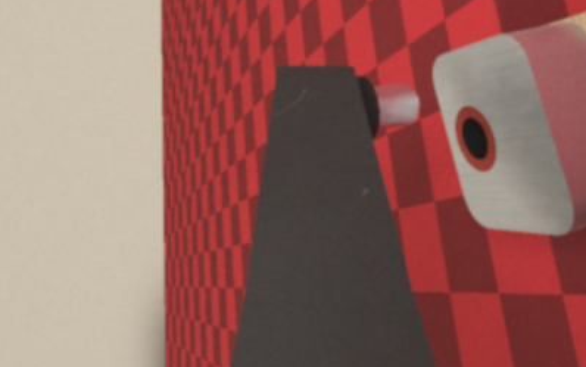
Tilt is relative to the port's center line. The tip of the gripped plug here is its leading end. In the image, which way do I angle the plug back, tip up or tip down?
Tip up
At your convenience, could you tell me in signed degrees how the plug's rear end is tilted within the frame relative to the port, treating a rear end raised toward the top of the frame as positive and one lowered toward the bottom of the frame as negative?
+6°
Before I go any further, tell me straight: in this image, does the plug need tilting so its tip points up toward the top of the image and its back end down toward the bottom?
Yes
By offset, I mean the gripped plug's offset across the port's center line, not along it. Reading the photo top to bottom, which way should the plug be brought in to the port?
Toward the bottom
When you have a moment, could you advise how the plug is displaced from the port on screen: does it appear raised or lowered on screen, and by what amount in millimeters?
Raised, 11.7 mm
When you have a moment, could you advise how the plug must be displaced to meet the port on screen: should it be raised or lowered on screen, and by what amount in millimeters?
Lowered, 11.7 mm
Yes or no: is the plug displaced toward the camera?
No
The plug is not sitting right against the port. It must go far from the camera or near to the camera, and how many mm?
Near to the camera, by 6.5 mm.
